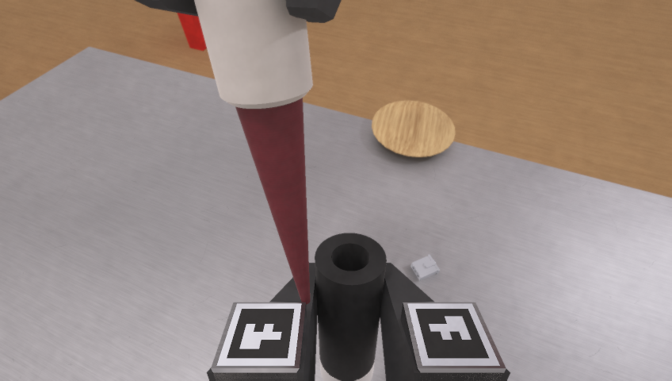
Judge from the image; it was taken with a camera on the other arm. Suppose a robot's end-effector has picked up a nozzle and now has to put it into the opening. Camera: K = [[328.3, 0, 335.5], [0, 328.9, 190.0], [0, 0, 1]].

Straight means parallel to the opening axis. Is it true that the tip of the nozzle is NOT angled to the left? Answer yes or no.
yes

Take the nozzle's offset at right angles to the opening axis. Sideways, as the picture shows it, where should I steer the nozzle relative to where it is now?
Further right

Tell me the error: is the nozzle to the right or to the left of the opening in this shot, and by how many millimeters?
To the left, 12 millimeters

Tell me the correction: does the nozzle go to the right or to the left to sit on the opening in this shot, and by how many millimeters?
To the right, 12 millimeters

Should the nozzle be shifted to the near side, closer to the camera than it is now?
No

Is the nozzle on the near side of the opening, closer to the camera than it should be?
Yes
